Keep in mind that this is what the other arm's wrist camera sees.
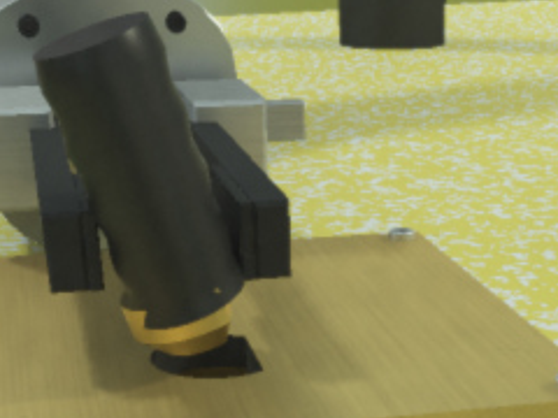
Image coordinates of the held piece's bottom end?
[204, 335]
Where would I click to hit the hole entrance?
[216, 355]
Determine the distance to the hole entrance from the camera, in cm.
21.7 cm
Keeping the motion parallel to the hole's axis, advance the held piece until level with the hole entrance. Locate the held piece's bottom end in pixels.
[205, 358]
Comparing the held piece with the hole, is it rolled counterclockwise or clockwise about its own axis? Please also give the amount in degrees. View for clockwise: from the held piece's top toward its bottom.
Clockwise, 12°
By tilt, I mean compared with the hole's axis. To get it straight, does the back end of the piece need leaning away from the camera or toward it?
Away from the camera
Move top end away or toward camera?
away
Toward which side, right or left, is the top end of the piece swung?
left
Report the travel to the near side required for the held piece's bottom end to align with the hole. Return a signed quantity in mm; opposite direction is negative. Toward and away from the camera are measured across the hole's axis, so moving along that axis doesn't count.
-1
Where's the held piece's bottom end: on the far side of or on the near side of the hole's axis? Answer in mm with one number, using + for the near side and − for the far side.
1
